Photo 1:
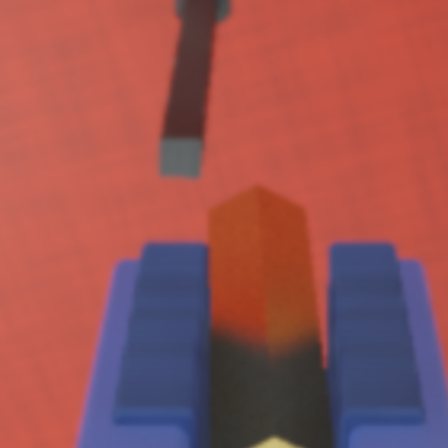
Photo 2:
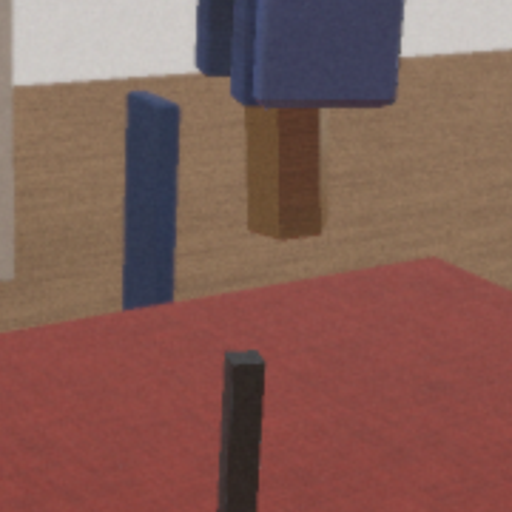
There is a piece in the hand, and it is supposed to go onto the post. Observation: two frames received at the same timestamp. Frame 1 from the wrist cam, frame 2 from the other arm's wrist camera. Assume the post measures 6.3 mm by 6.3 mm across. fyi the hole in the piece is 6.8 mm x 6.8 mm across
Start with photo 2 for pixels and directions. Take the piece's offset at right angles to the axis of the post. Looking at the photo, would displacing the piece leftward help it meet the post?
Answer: Yes
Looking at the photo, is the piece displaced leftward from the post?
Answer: No
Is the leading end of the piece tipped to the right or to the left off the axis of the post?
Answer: right
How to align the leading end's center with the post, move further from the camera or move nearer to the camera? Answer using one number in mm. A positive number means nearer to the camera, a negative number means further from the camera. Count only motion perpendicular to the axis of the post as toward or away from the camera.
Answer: -10
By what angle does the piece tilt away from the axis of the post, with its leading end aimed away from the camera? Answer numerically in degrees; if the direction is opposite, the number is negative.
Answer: 4
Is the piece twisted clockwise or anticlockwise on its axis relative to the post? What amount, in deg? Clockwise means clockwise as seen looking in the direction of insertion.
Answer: 1° anticlockwise
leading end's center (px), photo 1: (257, 231)
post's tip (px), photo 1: (180, 158)
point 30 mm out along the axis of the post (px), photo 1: (167, 254)
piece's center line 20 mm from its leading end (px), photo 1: (262, 323)
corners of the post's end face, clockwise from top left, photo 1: (159, 138), (201, 139), (201, 178), (159, 177)
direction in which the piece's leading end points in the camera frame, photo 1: [-0.04, -0.35, 0.93]
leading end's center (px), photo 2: (288, 225)
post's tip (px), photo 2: (244, 357)
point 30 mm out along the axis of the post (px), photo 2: (253, 200)
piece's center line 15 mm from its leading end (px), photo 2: (287, 141)
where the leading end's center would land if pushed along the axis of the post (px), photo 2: (278, 381)
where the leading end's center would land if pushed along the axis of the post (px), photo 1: (258, 142)
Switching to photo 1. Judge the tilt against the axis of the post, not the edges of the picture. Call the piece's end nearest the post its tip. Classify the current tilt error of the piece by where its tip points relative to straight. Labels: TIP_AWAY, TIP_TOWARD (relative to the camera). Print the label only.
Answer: TIP_TOWARD
